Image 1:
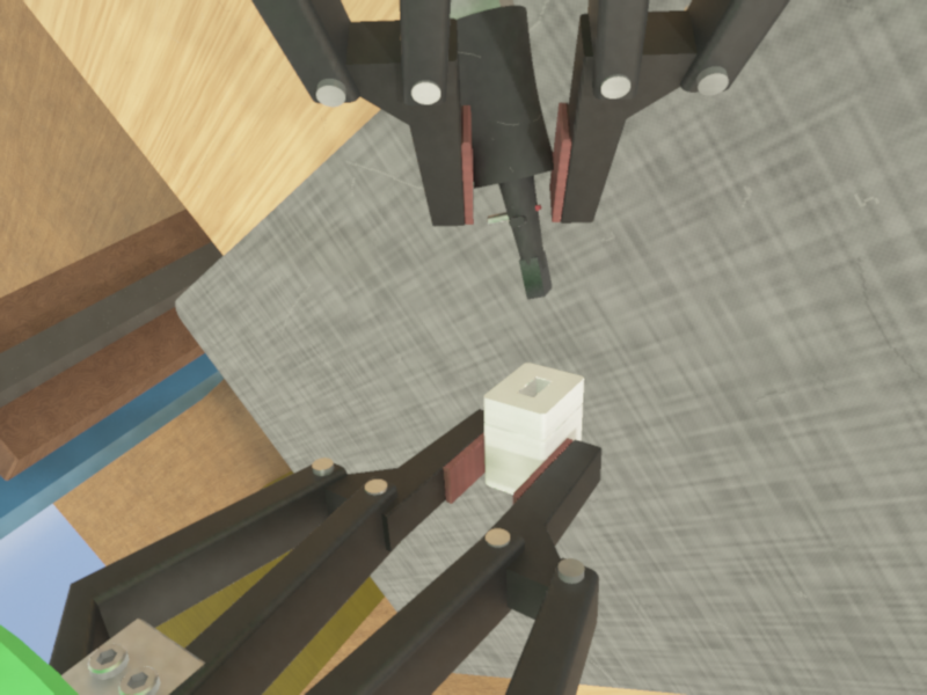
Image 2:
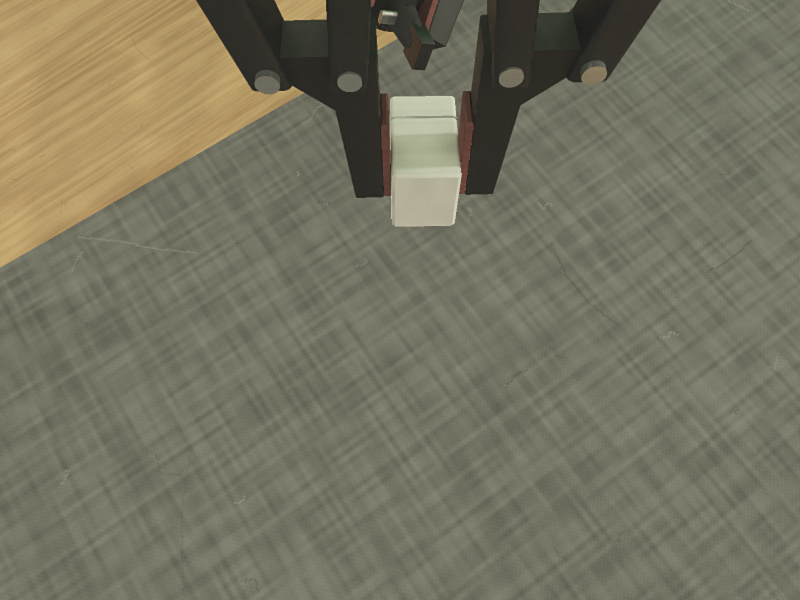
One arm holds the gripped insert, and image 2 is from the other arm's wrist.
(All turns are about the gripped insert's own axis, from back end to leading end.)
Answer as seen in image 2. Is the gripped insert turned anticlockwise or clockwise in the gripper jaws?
anticlockwise
